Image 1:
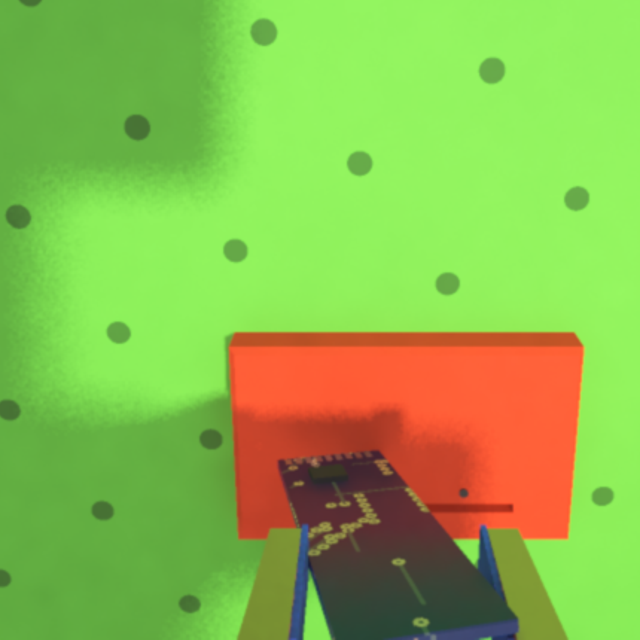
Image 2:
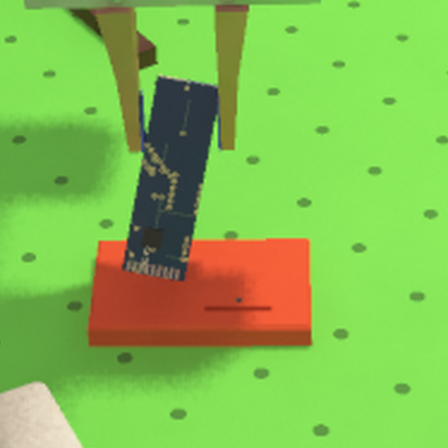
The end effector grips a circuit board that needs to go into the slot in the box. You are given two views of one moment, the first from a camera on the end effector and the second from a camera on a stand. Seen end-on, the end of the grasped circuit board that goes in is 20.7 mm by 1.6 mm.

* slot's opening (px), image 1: (462, 508)
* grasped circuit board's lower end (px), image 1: (328, 458)
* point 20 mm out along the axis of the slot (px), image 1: (478, 582)
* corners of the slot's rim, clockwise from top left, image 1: (412, 504), (513, 504), (513, 512), (412, 512)
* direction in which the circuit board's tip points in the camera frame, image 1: [-0.21, 0.07, 0.98]
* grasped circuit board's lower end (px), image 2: (153, 275)
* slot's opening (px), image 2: (238, 308)
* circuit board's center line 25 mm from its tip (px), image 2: (166, 204)
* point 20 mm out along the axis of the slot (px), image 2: (236, 259)
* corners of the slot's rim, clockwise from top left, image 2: (205, 306), (271, 306), (271, 310), (205, 310)
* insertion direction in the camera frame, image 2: [0.06, 0.87, 0.49]
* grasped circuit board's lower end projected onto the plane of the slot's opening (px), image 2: (153, 281)
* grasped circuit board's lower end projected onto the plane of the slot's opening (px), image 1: (329, 451)

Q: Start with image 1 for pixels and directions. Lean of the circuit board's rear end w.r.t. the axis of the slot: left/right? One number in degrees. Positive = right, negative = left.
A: 13

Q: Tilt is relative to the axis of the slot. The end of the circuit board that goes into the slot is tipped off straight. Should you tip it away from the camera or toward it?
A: toward

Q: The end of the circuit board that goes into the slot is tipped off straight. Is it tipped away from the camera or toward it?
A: away

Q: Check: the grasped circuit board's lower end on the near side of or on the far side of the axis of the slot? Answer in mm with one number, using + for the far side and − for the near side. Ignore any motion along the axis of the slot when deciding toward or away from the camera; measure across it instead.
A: -15.9

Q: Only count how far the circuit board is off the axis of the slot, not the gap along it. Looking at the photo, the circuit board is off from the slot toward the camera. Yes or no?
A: Yes

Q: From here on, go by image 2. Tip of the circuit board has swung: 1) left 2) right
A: 1

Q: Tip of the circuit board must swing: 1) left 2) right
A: 2

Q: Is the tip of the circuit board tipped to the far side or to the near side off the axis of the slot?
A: near side

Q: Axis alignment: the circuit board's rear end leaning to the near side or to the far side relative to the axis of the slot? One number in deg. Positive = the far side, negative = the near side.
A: 17
